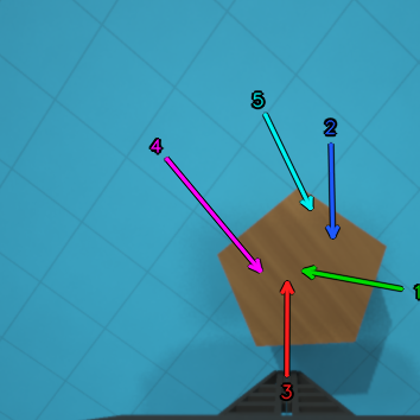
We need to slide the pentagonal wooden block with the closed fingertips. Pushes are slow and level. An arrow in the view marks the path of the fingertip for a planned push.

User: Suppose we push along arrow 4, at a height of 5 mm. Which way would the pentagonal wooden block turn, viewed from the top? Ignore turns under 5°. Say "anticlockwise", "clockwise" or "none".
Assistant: anticlockwise
